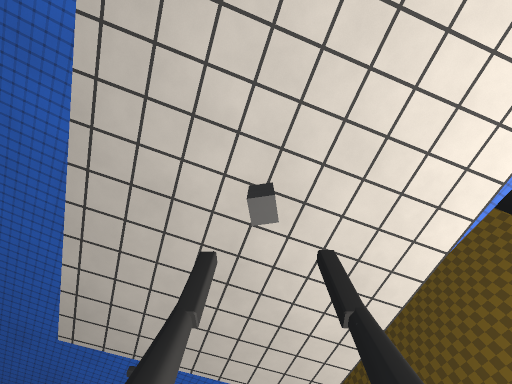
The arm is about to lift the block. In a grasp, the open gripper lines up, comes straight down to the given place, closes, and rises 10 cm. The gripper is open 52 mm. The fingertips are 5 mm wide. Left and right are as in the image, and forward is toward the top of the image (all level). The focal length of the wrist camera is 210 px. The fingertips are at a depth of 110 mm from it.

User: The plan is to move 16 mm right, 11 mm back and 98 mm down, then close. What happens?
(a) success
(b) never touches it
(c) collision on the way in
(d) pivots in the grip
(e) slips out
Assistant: c
